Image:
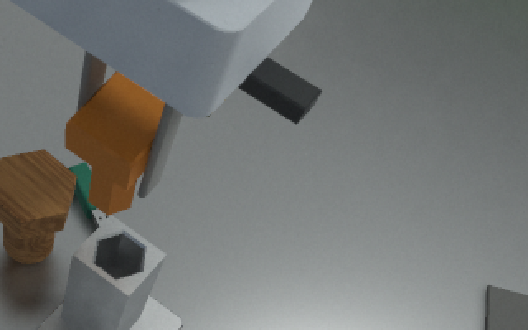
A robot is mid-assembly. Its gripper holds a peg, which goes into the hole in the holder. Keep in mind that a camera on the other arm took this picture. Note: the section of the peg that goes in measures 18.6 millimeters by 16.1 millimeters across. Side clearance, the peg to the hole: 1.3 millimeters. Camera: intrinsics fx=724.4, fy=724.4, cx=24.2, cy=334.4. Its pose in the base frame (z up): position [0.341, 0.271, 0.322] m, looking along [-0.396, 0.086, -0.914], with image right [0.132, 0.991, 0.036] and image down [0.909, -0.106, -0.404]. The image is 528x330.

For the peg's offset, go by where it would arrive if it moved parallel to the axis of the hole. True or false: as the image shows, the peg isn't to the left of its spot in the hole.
False
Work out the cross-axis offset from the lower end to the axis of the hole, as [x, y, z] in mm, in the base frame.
[11.0, 5.6, 0.0]
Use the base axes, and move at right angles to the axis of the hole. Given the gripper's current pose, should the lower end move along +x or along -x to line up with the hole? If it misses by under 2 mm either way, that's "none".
+x
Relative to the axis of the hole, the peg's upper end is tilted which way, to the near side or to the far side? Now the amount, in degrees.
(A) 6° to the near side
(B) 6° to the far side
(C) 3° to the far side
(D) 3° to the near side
A
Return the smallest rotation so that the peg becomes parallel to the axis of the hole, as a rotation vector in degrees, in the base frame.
[-4, -5, 0]
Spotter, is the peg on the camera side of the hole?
No
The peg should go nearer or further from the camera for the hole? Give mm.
Nearer, 8 mm.
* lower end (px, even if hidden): (111, 194)
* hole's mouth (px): (119, 254)
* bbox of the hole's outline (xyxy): [95, 233, 143, 276]
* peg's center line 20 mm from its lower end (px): (115, 165)
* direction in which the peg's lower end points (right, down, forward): [0.03, 0.32, 0.95]
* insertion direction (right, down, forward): [-0.04, 0.40, 0.91]
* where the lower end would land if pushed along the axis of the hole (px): (101, 232)
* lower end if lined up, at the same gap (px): (131, 217)
